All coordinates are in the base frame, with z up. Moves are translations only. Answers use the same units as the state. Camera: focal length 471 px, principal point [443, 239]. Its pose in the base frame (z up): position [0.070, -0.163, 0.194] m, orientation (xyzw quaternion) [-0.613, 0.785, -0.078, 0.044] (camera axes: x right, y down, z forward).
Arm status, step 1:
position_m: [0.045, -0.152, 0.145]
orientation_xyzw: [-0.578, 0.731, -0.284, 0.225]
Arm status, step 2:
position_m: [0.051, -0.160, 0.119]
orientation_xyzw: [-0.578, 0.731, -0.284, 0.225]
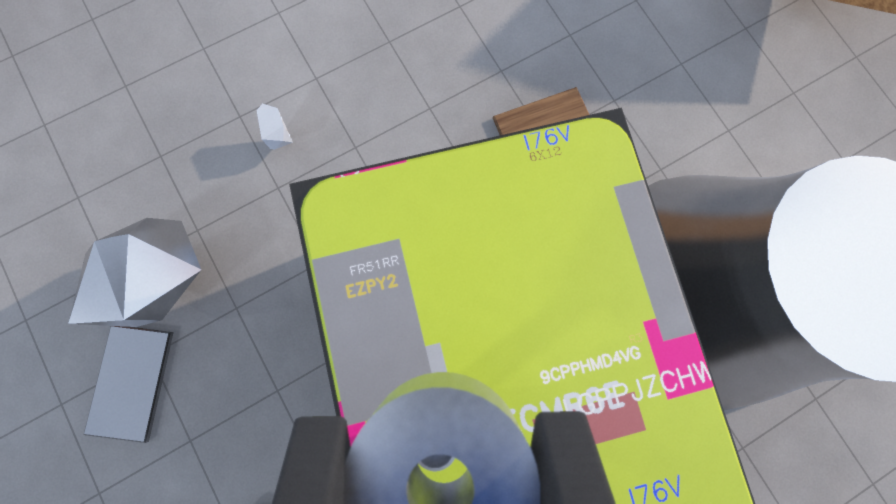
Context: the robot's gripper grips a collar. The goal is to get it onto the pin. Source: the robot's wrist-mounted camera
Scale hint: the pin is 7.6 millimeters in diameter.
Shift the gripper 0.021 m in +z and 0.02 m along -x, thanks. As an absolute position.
[0.031, -0.160, 0.140]

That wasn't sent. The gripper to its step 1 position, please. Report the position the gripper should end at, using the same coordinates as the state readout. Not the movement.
[0.045, -0.152, 0.145]

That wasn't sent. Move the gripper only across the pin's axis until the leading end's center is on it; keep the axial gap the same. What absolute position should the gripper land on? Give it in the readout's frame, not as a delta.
[0.052, -0.159, 0.119]
